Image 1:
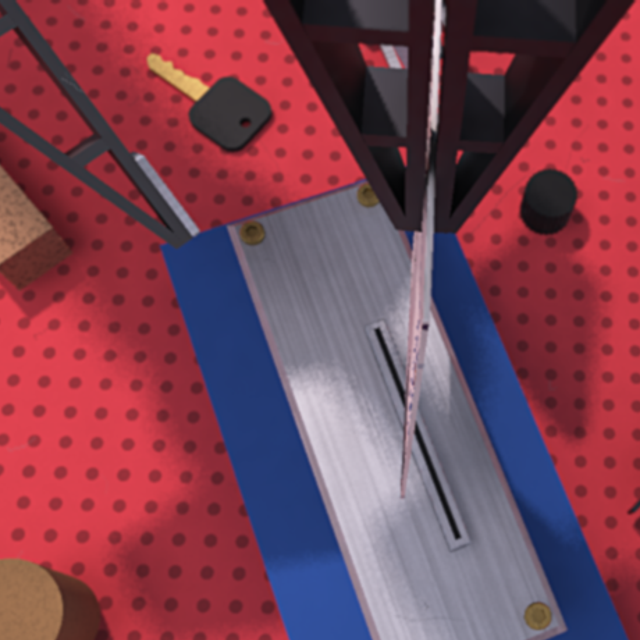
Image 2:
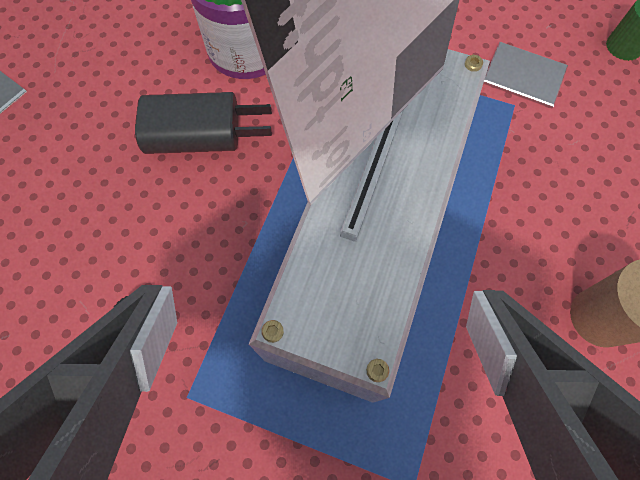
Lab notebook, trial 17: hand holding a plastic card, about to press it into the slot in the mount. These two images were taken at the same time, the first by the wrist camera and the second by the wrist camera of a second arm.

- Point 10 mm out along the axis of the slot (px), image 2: (382, 137)
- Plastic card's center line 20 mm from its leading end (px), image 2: (379, 90)
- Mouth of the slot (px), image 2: (378, 154)
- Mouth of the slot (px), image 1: (416, 430)
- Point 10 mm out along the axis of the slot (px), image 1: (417, 420)
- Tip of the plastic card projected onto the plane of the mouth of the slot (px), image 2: (369, 173)
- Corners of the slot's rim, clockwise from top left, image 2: (399, 89), (404, 91), (353, 227), (348, 225)
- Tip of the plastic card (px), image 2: (377, 134)
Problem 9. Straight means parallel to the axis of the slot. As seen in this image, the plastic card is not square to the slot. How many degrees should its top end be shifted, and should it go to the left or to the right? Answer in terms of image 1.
2 degrees, to the left
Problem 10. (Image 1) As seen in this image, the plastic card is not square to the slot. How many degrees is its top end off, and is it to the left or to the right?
2 degrees, to the right
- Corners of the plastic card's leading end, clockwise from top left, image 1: (411, 274), (414, 274), (404, 492), (400, 492)
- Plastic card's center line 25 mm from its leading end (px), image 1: (413, 329)
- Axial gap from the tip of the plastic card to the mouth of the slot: 22 mm
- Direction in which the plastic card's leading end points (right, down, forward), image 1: [-0.10, 0.42, 0.90]
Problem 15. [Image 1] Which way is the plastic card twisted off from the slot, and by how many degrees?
Clockwise, 23°
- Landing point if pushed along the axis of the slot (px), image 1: (407, 401)
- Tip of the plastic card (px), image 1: (408, 377)
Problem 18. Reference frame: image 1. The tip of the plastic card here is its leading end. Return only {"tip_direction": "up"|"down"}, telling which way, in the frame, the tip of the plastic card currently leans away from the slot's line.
{"tip_direction": "down"}
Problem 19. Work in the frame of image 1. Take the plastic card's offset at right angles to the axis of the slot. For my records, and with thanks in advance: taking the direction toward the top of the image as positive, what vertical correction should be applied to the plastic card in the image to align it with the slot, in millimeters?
-7 mm
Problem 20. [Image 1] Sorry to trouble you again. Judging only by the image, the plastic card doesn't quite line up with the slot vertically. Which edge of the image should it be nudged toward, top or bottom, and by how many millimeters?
Bottom, 7 mm
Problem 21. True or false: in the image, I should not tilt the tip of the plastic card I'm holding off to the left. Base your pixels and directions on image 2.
False
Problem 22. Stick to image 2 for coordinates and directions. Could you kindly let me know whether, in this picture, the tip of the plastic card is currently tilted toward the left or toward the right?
The tip is tilted toward the right.
